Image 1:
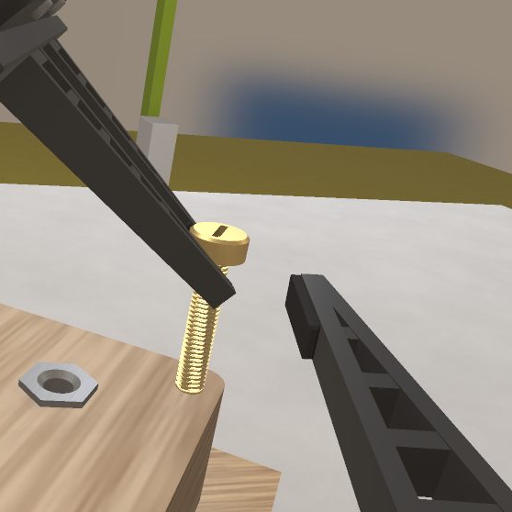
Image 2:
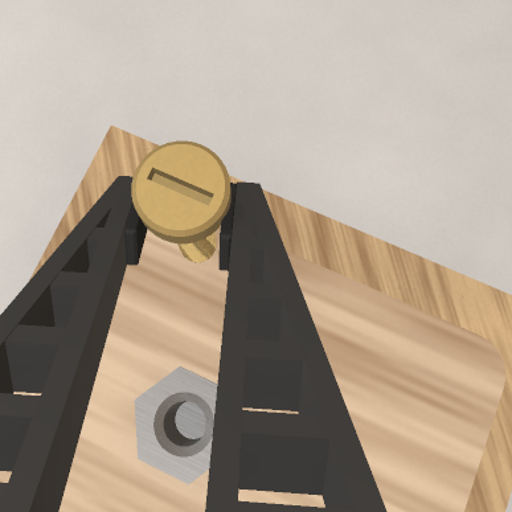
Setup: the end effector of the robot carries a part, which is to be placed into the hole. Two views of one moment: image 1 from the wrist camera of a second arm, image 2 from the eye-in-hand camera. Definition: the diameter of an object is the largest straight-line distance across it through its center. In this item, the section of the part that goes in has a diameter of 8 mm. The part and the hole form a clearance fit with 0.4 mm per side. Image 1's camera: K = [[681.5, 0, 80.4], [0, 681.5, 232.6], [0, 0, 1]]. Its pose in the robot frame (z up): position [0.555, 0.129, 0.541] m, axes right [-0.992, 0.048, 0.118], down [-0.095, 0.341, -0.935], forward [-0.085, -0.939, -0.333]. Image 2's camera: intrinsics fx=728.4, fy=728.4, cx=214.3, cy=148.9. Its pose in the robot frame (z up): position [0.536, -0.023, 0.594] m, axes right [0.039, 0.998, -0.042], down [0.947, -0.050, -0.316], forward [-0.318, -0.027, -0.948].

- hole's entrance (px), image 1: (59, 381)
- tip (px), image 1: (189, 387)
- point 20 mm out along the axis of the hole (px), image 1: (67, 317)
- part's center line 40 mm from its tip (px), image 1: (215, 253)
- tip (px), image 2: (198, 244)
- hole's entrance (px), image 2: (184, 424)
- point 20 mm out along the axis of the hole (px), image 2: (174, 428)
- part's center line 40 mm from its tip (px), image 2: (183, 196)
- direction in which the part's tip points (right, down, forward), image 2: [0.04, 0.32, 0.95]
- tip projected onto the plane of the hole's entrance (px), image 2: (199, 248)
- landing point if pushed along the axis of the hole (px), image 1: (186, 399)

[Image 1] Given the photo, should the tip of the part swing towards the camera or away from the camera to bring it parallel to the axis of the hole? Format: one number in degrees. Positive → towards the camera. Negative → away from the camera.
0

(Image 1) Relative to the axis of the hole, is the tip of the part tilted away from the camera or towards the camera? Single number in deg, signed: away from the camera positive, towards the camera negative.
0

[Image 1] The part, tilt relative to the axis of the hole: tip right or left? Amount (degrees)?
0°
